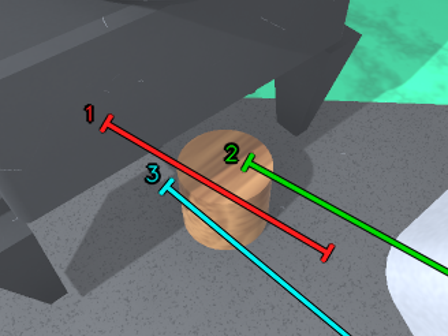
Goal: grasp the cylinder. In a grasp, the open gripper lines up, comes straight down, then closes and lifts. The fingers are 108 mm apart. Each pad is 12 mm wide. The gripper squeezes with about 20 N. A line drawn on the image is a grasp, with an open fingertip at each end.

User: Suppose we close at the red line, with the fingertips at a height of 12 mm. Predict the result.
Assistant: It's held firmly, and lifts cleanly.
